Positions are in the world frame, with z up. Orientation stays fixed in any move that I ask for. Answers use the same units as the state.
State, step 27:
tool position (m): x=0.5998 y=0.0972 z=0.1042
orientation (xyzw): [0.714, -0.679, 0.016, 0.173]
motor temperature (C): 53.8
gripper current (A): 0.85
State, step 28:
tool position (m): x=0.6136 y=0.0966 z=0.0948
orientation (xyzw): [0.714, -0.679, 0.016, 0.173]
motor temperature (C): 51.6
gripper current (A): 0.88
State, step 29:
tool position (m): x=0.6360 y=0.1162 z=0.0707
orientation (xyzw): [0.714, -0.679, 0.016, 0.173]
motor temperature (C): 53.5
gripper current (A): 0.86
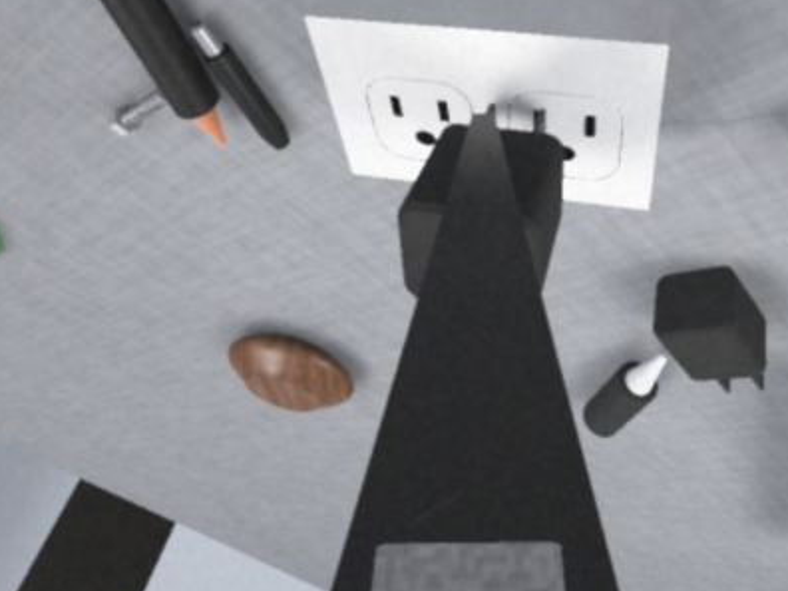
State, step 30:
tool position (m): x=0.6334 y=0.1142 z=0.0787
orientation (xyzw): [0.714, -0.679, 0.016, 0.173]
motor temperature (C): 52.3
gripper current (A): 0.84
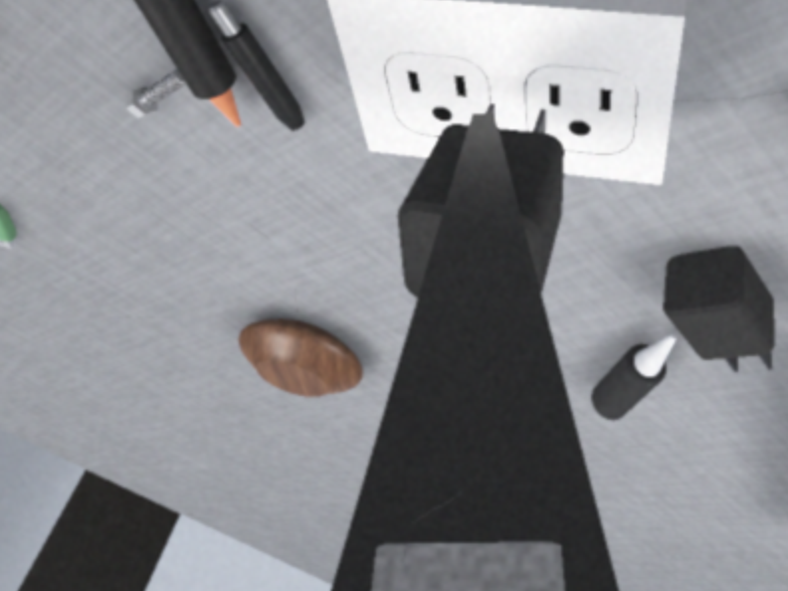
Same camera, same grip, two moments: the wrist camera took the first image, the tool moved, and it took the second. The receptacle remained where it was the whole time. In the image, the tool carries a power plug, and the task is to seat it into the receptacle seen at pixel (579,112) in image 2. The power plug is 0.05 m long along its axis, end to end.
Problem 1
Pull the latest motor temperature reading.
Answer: 52.3 C
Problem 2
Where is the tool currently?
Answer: x=0.6334 y=0.1142 z=0.0787
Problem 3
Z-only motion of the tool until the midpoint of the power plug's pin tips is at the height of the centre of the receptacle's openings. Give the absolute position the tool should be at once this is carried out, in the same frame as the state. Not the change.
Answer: x=0.6334 y=0.1142 z=0.0686
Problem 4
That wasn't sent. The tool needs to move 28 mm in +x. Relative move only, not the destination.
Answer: x=0.0280 y=0.0000 z=0.0000
